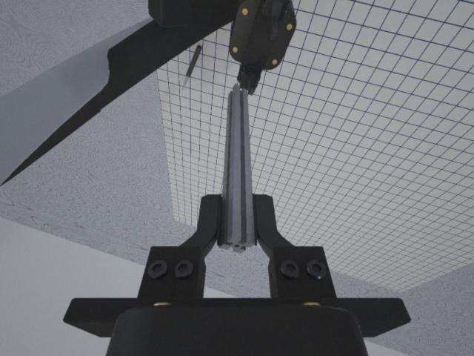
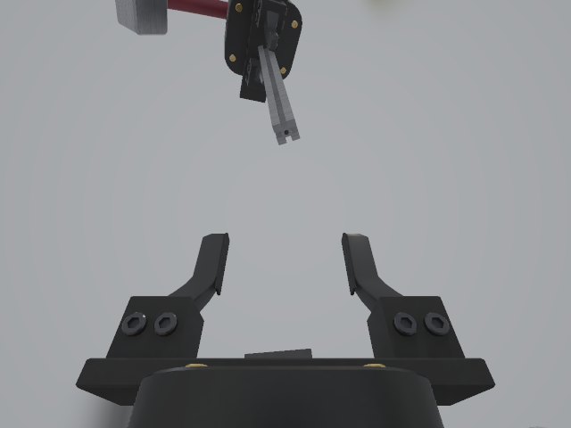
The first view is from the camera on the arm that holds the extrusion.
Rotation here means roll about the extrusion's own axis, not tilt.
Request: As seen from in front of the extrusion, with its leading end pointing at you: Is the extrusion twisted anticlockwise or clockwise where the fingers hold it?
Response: anticlockwise
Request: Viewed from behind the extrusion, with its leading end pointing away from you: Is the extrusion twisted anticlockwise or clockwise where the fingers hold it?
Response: clockwise
